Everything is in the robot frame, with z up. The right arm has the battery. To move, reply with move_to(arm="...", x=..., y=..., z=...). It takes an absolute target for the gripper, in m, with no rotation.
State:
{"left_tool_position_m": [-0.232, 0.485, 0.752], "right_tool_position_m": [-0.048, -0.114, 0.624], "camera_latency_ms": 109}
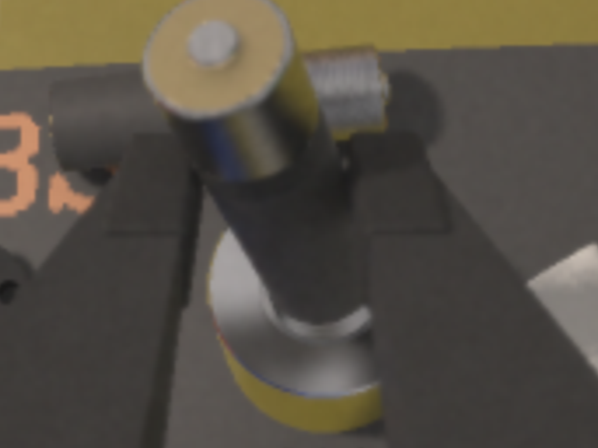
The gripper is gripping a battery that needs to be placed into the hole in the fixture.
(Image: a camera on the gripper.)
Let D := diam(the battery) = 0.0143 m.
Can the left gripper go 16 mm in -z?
move_to(arm="left", x=-0.232, y=0.485, z=0.736)
